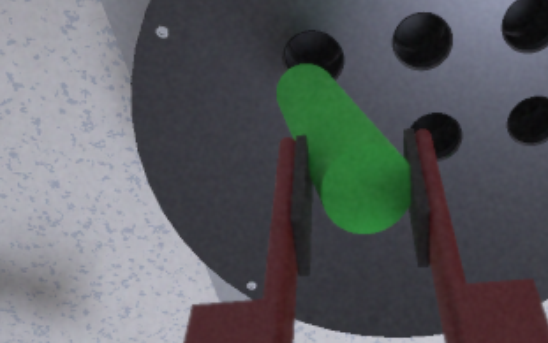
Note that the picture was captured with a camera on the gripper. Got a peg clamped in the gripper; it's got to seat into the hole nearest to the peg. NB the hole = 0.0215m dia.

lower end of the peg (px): (306, 93)
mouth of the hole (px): (313, 59)
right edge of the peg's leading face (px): (335, 95)
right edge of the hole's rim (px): (341, 62)
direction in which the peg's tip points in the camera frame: [-0.28, -0.35, 0.89]
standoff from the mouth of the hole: 27.4 mm
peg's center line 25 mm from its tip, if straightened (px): (304, 127)
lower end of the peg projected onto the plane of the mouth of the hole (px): (308, 63)

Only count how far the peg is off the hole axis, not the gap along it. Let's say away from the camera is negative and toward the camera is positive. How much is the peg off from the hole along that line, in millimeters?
-1.6 mm

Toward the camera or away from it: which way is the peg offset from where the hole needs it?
Away

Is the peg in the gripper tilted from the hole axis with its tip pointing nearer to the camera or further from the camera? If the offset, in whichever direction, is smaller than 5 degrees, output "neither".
further

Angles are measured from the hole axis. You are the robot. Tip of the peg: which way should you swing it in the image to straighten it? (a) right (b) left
a

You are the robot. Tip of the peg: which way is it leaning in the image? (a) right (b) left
b

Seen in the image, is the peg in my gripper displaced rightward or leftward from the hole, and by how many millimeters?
Leftward, 1.7 mm
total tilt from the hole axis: 15.7 degrees
